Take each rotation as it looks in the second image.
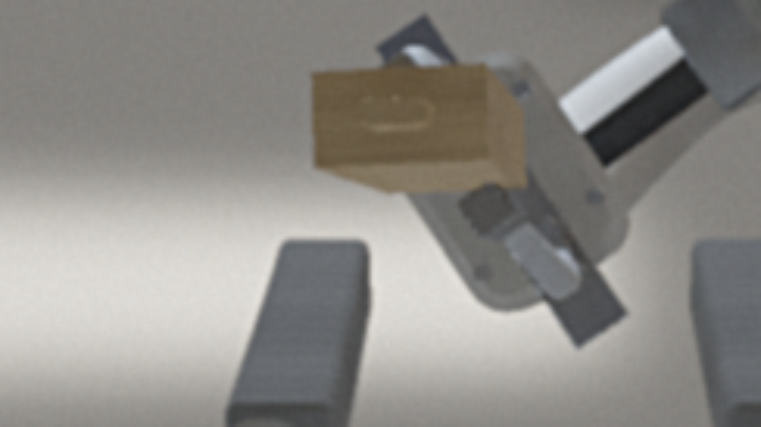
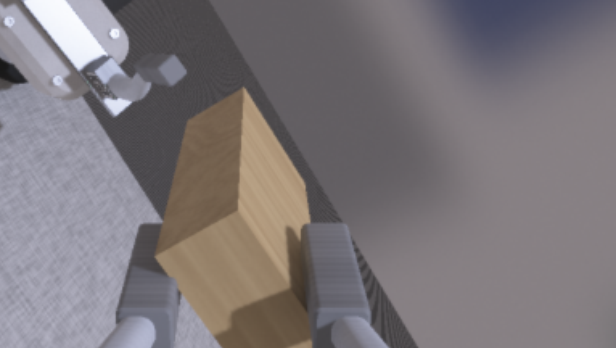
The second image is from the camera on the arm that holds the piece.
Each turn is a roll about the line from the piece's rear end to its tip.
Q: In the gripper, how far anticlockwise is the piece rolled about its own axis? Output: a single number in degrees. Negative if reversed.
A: 31.6
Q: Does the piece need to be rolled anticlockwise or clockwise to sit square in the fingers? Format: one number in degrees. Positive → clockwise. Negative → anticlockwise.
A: 31.6
